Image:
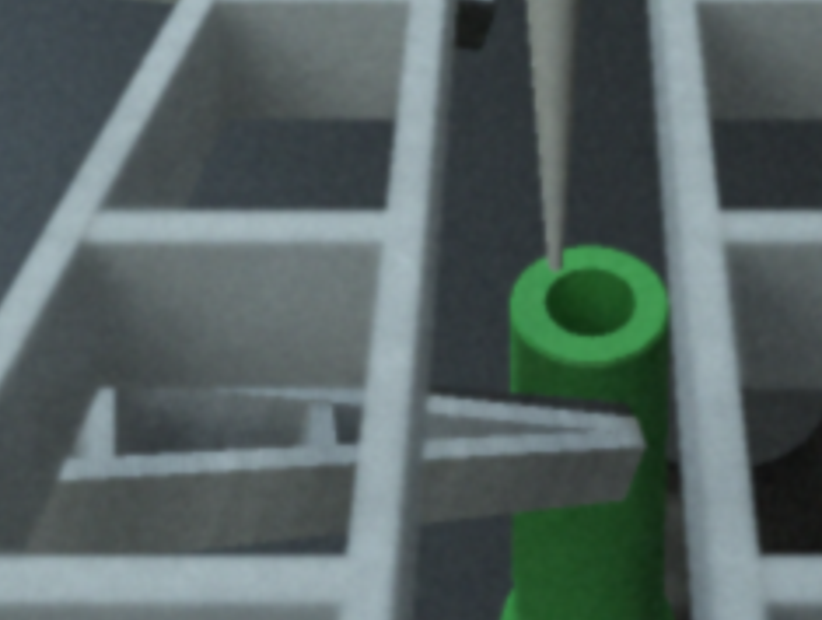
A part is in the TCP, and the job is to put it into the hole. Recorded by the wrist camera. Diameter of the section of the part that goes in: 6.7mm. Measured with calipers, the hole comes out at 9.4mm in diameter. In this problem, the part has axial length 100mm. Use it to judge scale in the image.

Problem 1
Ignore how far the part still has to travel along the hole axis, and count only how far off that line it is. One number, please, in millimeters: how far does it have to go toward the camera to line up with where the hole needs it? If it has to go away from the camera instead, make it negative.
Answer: -12.7 mm
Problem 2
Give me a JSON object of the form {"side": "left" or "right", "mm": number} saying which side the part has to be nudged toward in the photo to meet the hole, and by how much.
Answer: {"side": "right", "mm": 3.4}
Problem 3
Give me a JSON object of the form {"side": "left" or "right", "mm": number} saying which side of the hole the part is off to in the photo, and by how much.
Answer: {"side": "left", "mm": 3.4}
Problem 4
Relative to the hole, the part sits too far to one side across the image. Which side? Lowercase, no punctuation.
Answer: left
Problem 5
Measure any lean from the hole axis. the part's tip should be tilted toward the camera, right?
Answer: no
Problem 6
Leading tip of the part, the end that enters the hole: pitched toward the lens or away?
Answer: Toward the lens
